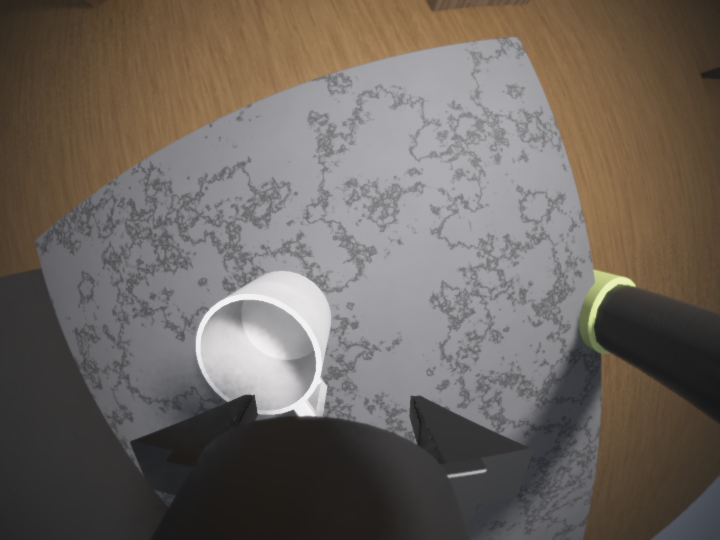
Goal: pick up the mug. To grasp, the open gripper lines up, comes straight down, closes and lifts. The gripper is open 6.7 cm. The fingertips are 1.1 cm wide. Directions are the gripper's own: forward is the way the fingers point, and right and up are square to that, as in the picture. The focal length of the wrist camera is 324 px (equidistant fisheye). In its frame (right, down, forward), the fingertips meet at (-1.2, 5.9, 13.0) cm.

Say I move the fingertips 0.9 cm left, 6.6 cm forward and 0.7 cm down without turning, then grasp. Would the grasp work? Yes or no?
No
